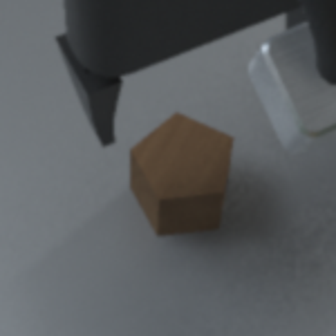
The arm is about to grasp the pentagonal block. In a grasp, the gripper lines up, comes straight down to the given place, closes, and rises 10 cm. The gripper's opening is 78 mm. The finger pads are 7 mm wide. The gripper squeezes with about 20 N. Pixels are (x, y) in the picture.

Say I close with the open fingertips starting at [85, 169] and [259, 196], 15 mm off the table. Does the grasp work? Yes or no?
Yes
